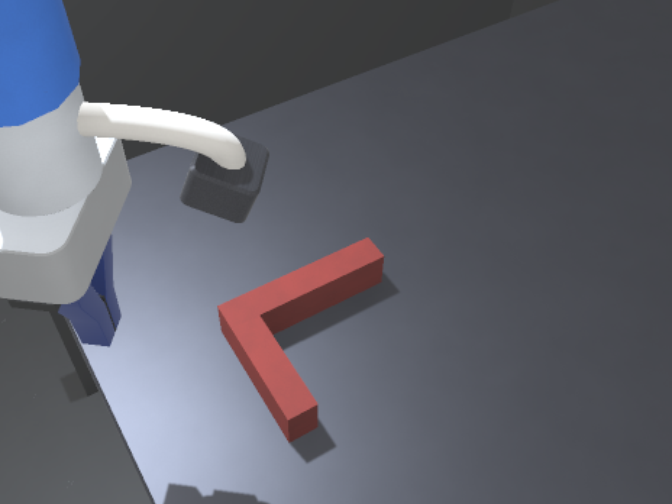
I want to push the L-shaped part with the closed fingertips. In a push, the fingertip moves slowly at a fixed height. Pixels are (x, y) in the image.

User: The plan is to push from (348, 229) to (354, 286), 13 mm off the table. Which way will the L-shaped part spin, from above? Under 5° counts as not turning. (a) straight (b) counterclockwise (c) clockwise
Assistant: c
